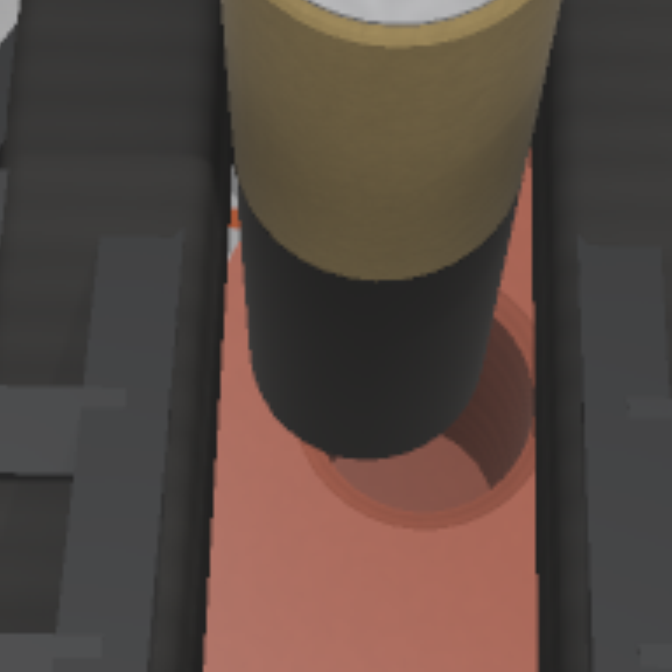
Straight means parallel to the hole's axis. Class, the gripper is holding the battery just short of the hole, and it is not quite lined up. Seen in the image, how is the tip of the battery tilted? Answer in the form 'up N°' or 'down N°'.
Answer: down 2.0°
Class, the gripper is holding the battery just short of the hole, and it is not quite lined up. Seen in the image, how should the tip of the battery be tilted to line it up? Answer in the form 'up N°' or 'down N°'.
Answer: up 2.0°
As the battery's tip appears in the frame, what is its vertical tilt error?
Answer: Tip tilted down
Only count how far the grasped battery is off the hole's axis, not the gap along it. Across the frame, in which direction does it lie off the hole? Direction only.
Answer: left
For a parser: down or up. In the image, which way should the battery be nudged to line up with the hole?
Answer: up
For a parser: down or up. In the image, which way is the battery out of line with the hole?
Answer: down
